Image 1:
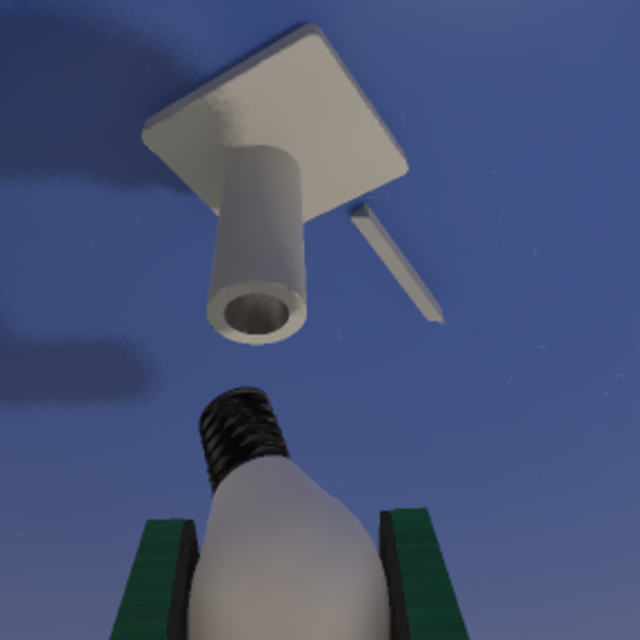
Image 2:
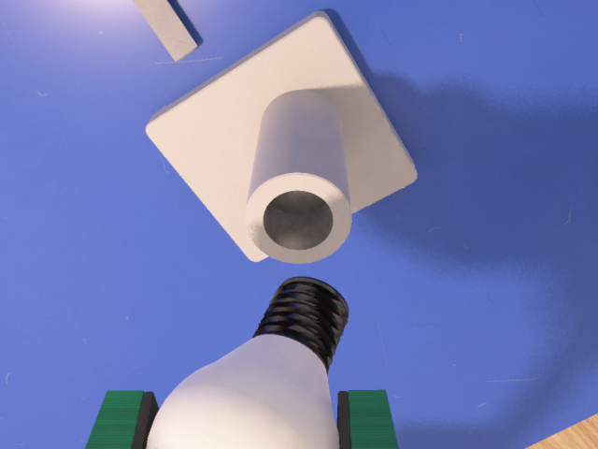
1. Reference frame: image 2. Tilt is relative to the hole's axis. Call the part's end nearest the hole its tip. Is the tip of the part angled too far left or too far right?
Too far right
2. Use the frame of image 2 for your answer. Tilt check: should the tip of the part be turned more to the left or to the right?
left
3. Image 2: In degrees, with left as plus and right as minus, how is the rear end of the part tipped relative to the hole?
+18.6°
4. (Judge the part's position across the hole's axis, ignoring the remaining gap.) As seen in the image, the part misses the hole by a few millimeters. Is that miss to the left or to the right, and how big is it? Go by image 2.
To the right, 3.8 mm
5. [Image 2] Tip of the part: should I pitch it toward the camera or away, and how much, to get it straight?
Away, 8.7°
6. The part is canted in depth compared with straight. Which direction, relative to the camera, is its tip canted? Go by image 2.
Toward the camera
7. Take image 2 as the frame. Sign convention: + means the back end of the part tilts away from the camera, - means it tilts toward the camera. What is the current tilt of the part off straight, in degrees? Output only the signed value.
+8.7
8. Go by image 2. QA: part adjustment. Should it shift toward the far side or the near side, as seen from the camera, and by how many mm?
Near side, 3.3 mm
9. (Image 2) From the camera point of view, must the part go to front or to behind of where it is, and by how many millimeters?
To front, 3.3 mm
